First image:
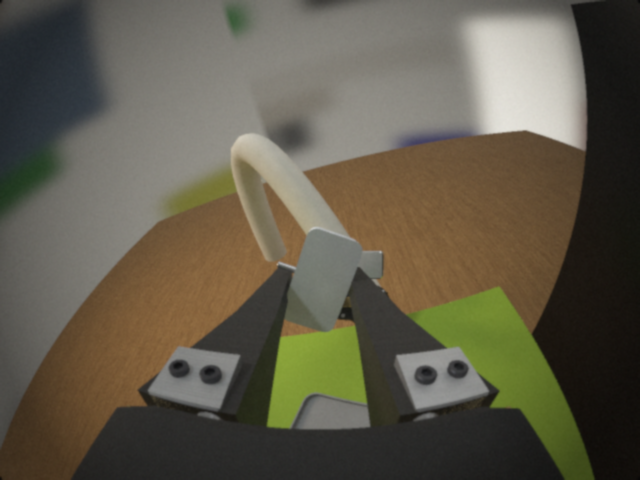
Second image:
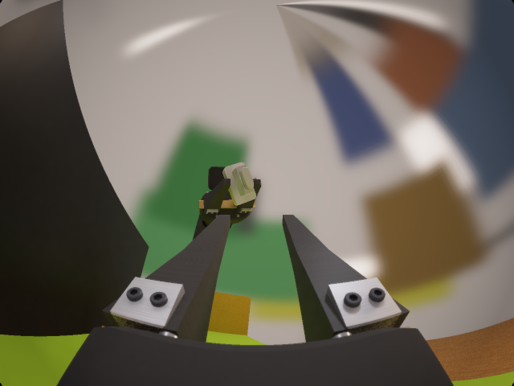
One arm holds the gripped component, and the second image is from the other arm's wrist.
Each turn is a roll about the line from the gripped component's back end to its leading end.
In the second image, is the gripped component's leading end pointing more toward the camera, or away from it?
Toward
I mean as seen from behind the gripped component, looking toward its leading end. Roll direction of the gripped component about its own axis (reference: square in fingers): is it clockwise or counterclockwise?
Clockwise
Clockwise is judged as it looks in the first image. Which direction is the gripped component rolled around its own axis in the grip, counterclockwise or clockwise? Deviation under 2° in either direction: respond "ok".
Clockwise
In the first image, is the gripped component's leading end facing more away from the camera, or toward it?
Away
